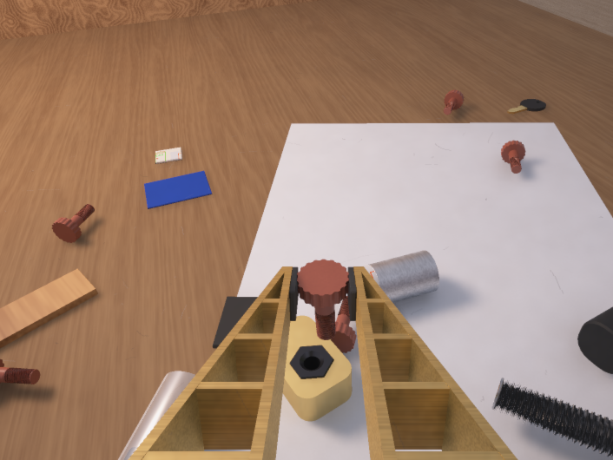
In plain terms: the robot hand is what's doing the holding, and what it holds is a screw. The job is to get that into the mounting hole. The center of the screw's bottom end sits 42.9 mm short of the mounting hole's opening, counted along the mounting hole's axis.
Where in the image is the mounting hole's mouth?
[311, 360]
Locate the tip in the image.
[326, 333]
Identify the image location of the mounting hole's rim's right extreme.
[320, 359]
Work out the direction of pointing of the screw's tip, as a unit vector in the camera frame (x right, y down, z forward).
[0.04, 0.76, 0.65]
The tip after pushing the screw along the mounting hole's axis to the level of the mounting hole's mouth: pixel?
[330, 392]
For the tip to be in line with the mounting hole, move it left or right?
Left
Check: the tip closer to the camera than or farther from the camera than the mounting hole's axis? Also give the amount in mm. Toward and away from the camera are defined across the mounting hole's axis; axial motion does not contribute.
Closer, 19.2 mm
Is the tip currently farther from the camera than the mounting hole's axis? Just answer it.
No
